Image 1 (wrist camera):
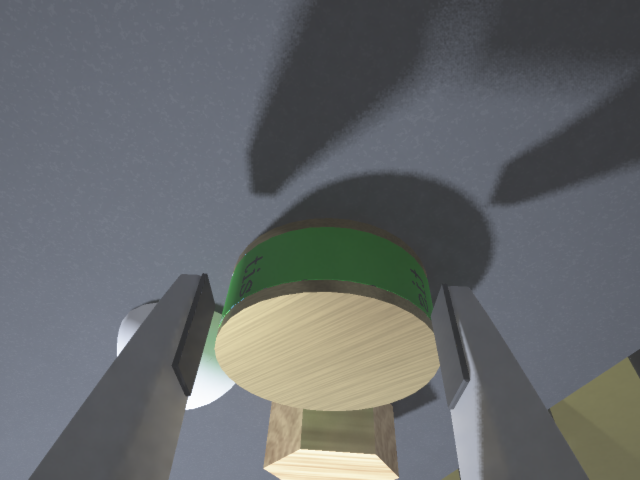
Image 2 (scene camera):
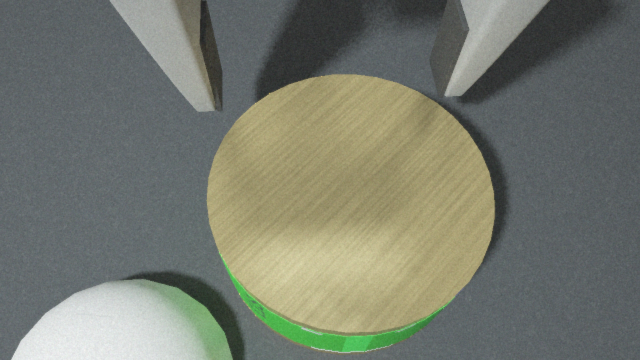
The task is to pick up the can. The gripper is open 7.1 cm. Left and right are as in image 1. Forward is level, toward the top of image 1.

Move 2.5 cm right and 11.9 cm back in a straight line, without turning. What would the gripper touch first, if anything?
The can
